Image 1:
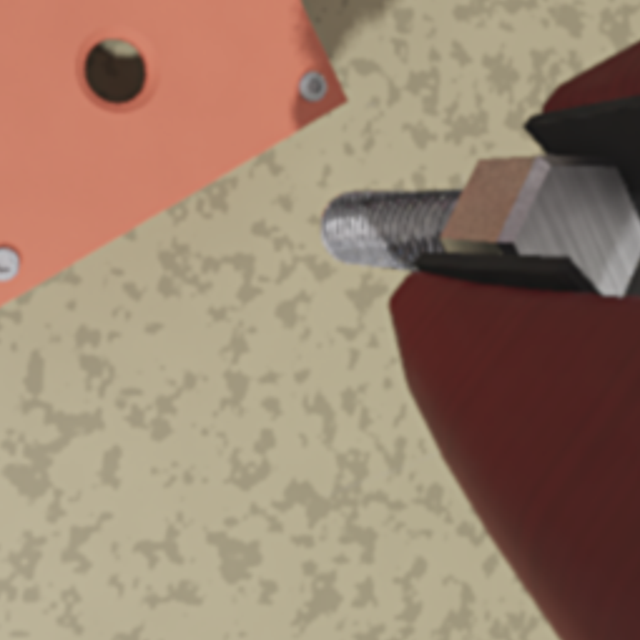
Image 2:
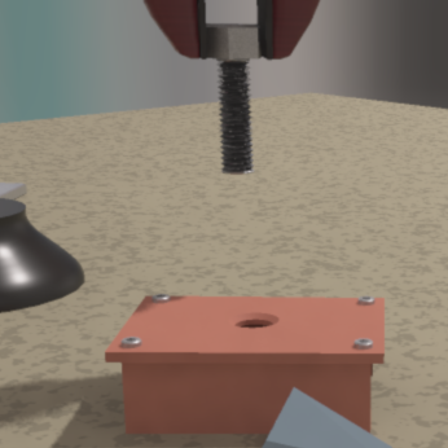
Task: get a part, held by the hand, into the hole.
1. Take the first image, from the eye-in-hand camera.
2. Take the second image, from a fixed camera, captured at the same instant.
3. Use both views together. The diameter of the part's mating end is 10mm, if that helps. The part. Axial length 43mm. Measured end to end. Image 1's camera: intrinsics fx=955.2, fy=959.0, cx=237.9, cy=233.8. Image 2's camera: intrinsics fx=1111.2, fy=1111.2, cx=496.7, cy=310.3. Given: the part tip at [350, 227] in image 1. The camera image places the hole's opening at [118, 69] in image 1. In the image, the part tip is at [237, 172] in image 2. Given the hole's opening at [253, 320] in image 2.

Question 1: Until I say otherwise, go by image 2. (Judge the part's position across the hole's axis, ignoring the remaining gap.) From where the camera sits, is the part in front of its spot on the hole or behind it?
behind
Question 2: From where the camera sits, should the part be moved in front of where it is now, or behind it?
in front
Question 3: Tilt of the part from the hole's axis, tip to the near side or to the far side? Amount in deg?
Near side, 2.3°
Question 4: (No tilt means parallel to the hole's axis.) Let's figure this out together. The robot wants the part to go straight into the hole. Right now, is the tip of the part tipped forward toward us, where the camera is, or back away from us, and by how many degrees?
Forward toward us, 2.3 degrees.
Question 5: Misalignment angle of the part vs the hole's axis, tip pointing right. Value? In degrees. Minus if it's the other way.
0.7
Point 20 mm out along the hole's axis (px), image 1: [152, 48]
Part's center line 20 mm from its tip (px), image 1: [436, 232]
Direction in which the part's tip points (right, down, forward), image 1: [-0.39, -0.04, 0.92]
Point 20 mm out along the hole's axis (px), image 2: [252, 251]
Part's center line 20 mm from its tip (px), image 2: [235, 105]
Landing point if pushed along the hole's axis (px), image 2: [241, 287]
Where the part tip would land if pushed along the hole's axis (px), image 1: [251, 226]
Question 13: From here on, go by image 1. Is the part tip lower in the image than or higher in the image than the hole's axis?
Lower
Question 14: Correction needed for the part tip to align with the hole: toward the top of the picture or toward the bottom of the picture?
Up
